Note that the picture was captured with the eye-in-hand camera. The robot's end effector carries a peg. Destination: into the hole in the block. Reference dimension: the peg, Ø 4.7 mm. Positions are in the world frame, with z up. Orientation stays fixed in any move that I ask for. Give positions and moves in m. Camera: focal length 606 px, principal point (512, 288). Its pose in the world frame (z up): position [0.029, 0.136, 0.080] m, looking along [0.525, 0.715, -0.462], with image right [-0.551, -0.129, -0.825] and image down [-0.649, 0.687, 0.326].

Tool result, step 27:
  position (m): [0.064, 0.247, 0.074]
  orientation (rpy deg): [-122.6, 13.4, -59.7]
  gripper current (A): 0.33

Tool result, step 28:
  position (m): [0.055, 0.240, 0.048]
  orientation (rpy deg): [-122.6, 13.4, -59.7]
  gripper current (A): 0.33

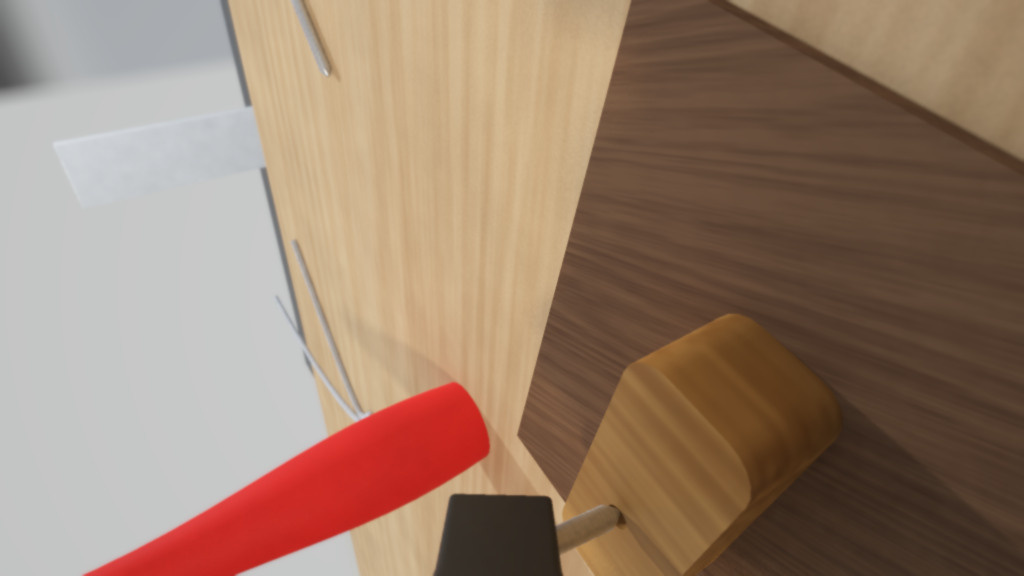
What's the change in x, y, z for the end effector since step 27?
[-0.009, -0.007, -0.026]
